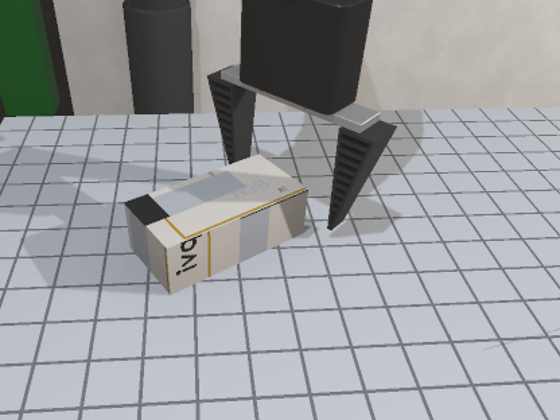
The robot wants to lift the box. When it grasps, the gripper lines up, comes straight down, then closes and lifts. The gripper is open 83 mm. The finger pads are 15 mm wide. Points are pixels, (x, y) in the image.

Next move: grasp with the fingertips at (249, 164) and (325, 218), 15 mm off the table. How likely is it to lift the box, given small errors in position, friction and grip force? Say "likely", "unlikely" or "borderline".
unlikely
